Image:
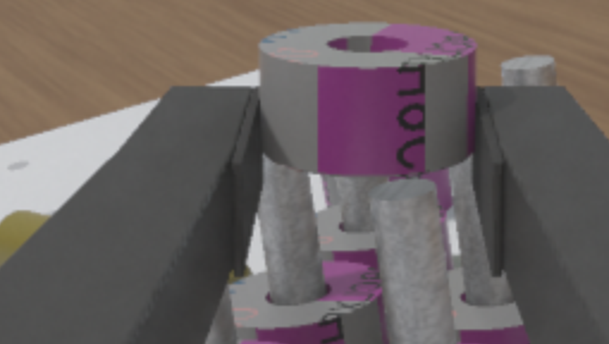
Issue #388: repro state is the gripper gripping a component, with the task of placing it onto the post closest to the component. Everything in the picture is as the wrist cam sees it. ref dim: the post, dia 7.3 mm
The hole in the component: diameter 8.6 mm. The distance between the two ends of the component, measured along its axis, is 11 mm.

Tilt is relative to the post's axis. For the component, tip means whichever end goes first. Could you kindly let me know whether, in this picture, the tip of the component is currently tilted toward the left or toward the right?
The tip is tilted toward the left.
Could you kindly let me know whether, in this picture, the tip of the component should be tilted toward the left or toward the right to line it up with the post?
The tip should be tilted toward the right.
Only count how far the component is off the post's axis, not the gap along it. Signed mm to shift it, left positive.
-3.0 mm
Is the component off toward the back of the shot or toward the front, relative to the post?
Toward the front
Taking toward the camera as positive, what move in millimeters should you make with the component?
-2.1 mm
